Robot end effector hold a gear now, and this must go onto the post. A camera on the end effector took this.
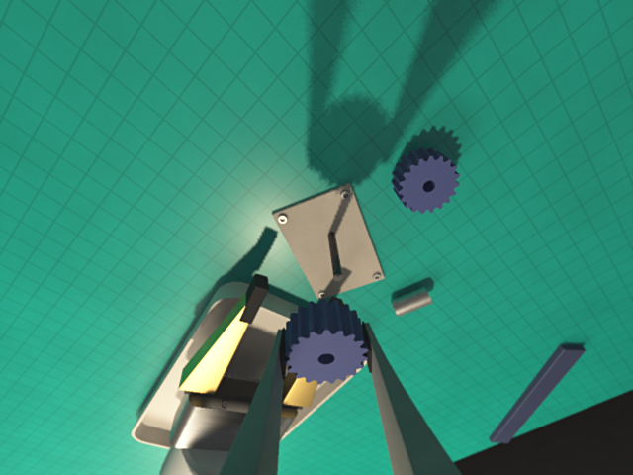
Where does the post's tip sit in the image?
(338, 277)
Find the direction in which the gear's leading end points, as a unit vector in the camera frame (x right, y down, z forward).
[-0.05, -0.53, 0.85]
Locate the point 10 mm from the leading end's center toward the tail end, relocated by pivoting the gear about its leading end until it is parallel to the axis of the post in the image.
(324, 344)
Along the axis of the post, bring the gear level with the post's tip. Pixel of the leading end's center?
(319, 281)
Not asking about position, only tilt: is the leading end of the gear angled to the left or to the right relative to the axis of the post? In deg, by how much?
1 degree left
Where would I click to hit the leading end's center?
(323, 326)
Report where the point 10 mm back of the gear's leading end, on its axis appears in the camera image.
(325, 344)
